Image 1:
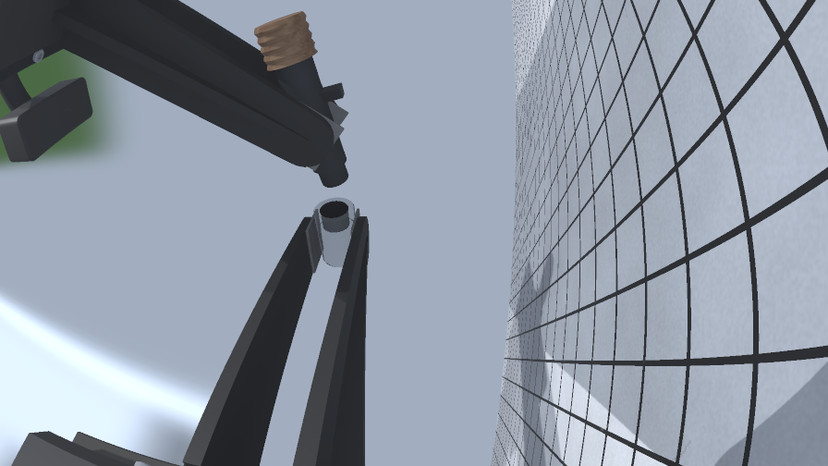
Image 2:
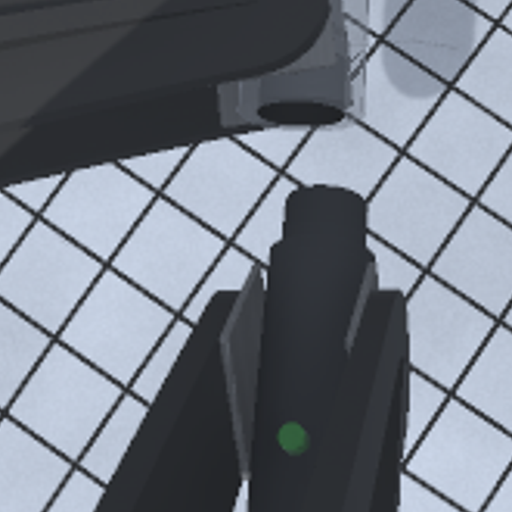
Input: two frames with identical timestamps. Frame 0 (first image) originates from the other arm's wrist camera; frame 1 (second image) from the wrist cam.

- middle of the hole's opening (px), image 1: [333, 209]
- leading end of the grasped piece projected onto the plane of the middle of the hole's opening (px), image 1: [339, 203]
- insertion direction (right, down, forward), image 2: [0.01, -1.00, 0.09]
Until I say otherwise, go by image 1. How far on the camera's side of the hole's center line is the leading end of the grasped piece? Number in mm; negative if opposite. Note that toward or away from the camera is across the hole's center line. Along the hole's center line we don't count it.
-3.1
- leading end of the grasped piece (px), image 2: [327, 201]
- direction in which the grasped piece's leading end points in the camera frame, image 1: [0.20, 0.74, 0.64]
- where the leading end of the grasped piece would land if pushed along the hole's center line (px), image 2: [330, 117]
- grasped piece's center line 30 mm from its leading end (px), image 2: [307, 442]
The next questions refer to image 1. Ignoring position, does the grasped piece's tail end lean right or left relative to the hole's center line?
left
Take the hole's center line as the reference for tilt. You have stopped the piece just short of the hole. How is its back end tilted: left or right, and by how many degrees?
Left, 12°
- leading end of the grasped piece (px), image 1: [335, 179]
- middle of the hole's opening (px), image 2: [301, 114]
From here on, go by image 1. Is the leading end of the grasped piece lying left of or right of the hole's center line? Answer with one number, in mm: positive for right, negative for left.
2.2
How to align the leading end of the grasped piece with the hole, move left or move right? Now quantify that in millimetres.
left, 2.2 mm
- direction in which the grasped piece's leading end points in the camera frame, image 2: [0.03, -0.96, 0.29]
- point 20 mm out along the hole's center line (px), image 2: [294, 275]
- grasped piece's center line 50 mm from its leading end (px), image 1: [289, 50]
